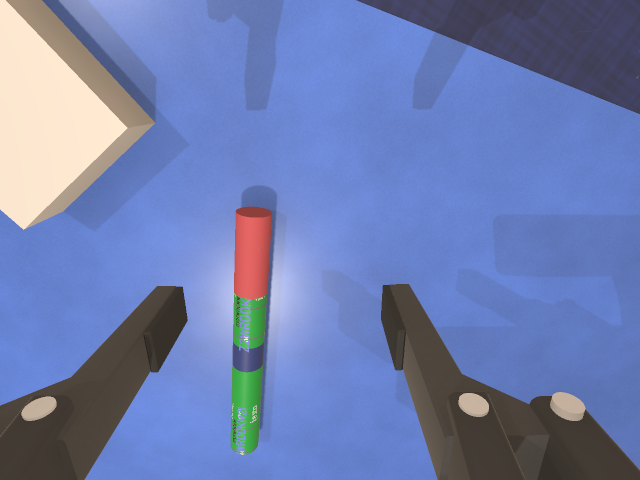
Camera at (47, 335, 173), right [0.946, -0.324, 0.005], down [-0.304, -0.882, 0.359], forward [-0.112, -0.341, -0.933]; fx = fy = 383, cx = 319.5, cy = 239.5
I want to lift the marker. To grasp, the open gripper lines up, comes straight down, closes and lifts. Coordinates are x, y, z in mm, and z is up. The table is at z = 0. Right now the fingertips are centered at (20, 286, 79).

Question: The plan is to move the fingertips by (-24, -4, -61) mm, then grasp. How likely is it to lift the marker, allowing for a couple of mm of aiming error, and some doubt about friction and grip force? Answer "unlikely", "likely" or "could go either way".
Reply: unlikely

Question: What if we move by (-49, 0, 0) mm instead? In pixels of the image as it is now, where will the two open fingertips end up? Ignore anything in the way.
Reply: (34, 351) and (220, 349)

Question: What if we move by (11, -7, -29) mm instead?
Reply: (249, 270) and (404, 268)

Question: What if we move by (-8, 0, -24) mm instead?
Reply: (188, 273) and (348, 271)

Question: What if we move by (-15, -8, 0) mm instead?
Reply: (150, 340) and (338, 339)

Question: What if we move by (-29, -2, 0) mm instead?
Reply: (98, 337) and (287, 336)

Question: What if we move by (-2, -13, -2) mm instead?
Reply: (201, 339) and (386, 338)

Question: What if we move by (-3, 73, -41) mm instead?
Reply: (116, 48) and (289, 47)
